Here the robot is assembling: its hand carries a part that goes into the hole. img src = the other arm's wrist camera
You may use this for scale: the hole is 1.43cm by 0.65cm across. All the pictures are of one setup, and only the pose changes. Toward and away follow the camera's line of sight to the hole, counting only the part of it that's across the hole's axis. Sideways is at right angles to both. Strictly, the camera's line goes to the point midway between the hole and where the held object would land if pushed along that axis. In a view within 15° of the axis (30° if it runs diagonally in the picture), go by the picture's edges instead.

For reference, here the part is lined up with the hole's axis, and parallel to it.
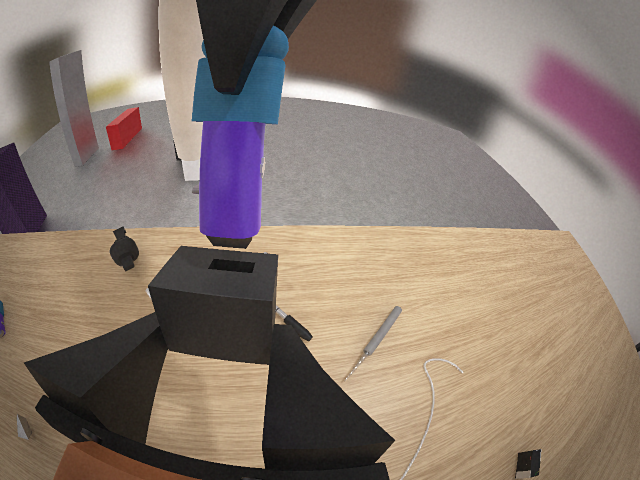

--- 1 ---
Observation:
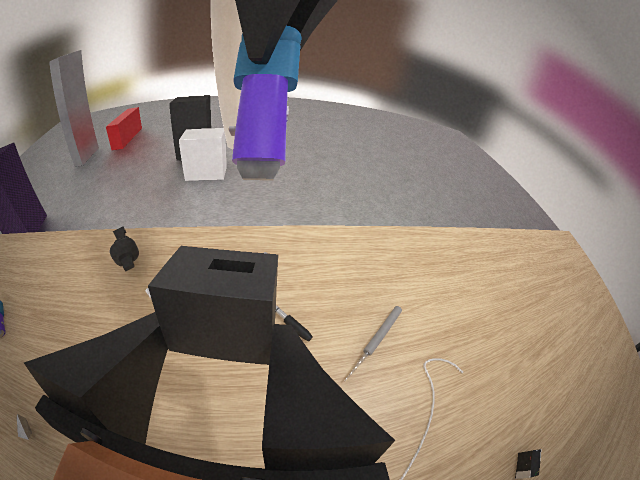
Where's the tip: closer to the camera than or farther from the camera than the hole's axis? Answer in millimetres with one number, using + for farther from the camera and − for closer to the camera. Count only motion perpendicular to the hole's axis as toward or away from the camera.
13.3
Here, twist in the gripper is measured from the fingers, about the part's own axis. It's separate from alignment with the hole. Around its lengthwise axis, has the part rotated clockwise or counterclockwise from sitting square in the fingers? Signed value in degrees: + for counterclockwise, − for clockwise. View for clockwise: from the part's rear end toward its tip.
18
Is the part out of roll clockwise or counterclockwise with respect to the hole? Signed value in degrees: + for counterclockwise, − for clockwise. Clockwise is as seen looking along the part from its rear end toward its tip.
5
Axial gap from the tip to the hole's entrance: 25.0 mm

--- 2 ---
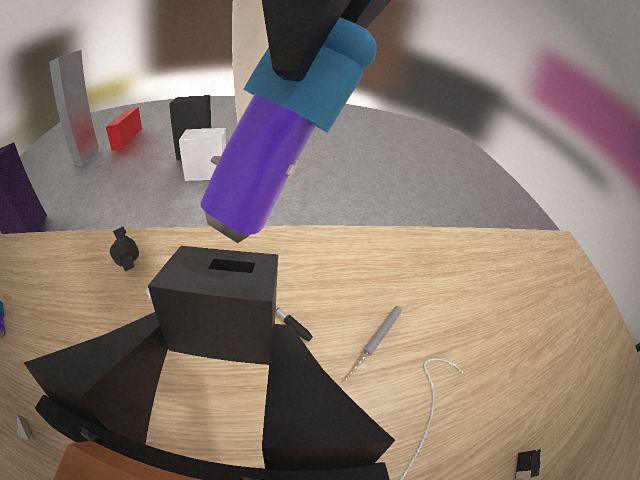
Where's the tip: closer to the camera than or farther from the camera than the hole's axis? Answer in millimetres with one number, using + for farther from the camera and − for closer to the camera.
-4.7
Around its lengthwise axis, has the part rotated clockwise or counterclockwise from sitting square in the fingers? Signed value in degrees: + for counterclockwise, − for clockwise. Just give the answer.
1
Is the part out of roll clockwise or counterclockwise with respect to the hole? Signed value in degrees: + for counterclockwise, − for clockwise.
-13
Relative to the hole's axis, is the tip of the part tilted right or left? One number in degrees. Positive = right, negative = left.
-22
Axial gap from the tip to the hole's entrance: 13.9 mm

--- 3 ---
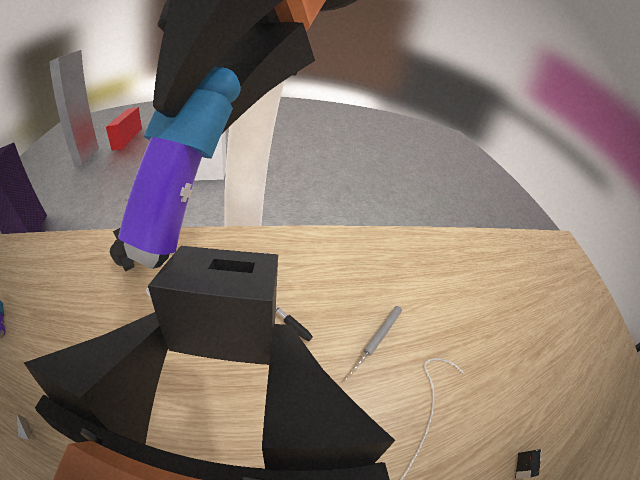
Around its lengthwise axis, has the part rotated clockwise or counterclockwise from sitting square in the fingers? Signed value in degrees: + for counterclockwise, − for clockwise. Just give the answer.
15
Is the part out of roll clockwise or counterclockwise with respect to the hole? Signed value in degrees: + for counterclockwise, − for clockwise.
-6
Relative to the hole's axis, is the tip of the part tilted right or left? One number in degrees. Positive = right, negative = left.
-21
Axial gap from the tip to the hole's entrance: 3.6 mm

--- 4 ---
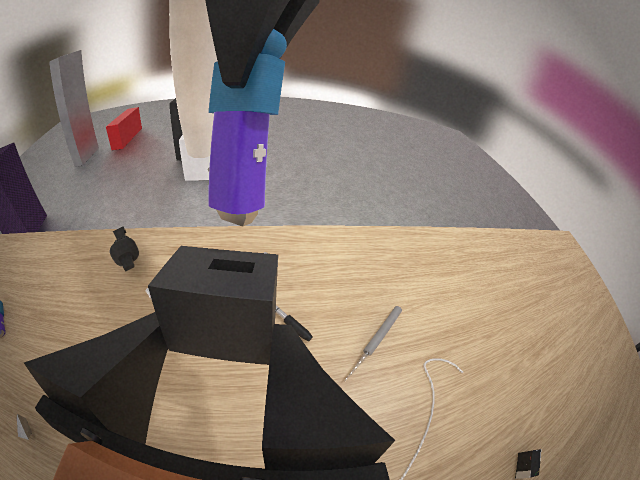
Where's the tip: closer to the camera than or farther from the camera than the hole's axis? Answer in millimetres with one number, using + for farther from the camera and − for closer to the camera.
11.2
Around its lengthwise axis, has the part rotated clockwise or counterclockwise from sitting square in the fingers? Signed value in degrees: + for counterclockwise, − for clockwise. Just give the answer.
-28
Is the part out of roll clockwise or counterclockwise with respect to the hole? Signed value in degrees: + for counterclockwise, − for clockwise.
-30
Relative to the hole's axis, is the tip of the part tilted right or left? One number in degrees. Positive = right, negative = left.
0
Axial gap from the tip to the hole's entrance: 10.8 mm

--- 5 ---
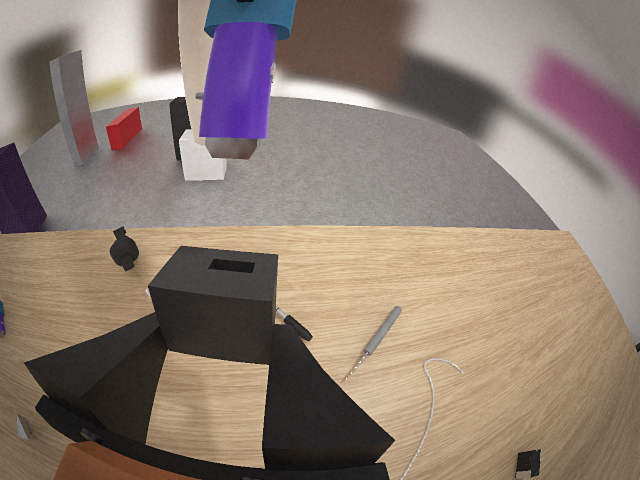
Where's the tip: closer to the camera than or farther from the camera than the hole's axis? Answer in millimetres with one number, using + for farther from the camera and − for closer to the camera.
0.0
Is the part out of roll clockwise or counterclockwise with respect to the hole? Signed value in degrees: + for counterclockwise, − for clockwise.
0
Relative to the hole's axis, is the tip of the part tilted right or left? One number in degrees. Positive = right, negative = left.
0
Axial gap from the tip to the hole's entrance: 33.5 mm

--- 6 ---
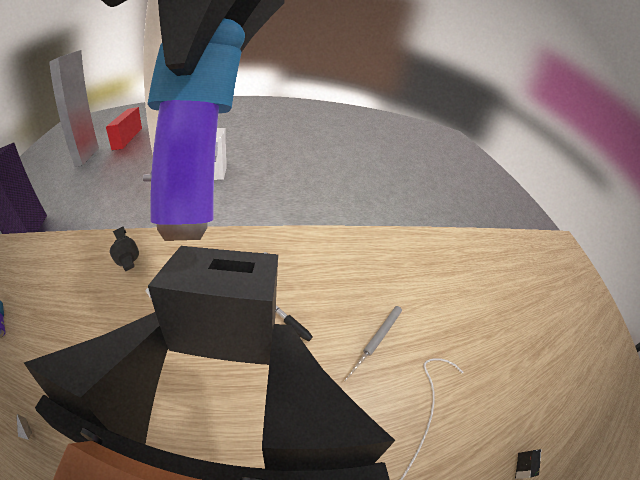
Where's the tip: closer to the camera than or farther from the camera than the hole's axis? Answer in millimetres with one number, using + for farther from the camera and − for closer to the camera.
-3.0
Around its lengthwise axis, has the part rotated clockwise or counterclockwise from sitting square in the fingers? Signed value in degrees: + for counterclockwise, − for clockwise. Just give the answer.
21
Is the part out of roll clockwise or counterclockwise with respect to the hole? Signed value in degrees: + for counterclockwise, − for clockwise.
23
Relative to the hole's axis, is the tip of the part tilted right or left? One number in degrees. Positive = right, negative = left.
-3
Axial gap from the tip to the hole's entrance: 12.0 mm

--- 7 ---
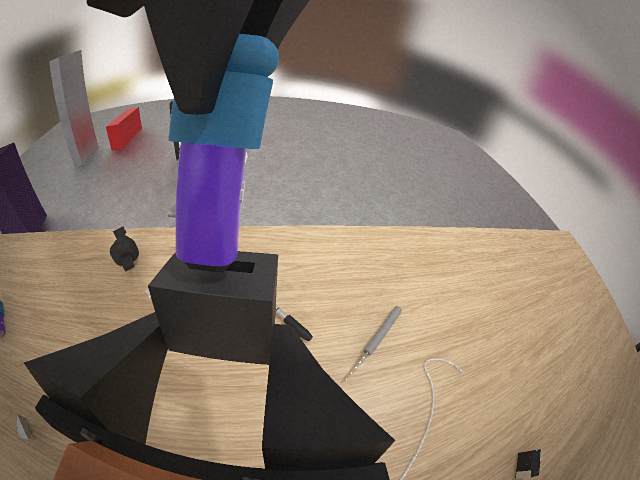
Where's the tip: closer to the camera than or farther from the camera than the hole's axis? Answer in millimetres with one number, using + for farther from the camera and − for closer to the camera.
-3.8
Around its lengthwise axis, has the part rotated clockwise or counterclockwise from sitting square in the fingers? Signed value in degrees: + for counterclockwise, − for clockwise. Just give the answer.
15
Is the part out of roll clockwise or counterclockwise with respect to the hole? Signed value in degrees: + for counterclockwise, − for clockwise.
6
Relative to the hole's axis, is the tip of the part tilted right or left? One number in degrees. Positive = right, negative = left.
-4
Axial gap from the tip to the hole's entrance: 2.5 mm
